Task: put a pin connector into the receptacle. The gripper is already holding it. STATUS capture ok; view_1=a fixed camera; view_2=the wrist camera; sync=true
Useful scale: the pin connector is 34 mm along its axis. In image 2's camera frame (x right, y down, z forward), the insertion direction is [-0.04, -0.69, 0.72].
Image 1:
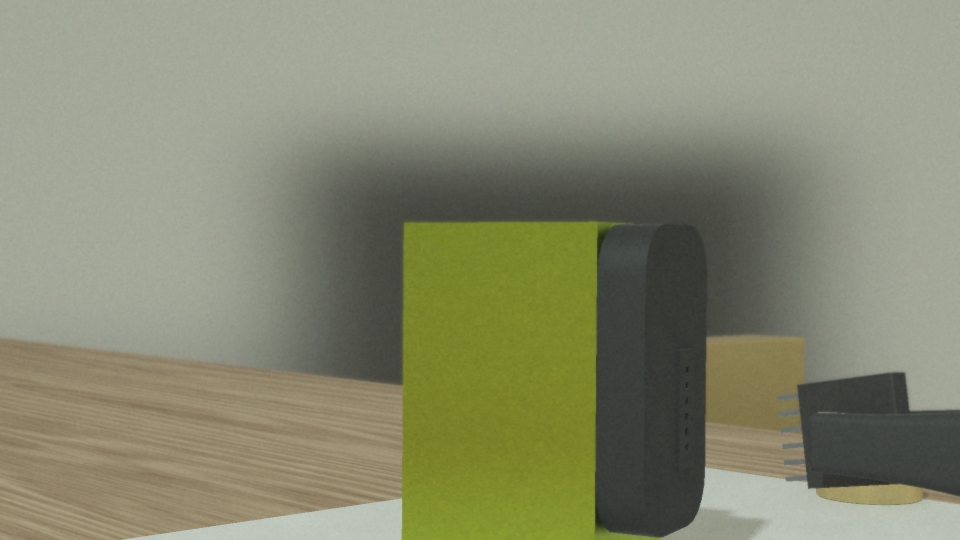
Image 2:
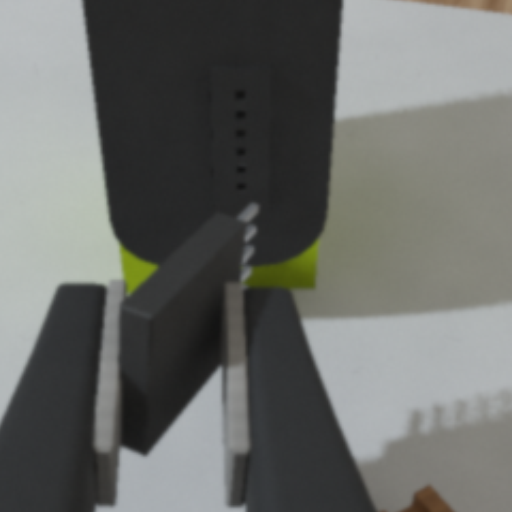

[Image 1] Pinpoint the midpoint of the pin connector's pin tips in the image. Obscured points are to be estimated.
(783, 438)
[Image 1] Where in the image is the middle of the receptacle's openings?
(687, 408)
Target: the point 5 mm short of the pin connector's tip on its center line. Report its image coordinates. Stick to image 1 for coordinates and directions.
(799, 436)
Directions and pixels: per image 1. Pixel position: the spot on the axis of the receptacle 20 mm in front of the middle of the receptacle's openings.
(773, 414)
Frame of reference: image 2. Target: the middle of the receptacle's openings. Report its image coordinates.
(241, 143)
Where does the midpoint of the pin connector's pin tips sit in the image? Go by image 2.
(249, 259)
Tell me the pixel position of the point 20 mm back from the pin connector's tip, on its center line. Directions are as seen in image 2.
(185, 328)
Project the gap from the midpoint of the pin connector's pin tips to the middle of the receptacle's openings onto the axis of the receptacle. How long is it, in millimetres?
22.0 mm
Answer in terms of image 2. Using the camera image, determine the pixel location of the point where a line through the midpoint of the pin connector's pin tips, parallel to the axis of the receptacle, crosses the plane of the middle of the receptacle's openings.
(243, 170)
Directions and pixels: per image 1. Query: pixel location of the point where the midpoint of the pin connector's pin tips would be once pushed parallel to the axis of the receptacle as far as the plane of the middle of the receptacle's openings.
(687, 431)
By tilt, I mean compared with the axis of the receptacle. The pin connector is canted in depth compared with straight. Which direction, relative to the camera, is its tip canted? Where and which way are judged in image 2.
Away from the camera
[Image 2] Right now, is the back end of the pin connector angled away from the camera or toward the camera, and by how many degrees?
Toward the camera, 12.9 degrees
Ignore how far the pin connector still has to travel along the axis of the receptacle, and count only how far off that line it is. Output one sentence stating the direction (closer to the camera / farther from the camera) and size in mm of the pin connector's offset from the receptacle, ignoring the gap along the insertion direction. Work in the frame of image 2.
The pin connector is 5.2 mm farther from the camera.
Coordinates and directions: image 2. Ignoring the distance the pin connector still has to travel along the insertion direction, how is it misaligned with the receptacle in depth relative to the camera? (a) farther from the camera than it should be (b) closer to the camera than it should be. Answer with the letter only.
a
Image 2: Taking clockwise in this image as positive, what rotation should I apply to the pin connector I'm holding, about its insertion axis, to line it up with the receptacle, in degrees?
-3.7°
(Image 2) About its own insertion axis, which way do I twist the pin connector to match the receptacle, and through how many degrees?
Counterclockwise, through 3.7 degrees.
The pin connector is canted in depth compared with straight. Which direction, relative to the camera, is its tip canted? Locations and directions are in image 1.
Away from the camera
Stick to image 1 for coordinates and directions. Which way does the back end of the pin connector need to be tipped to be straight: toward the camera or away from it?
The back end needs to be tipped away from the camera.
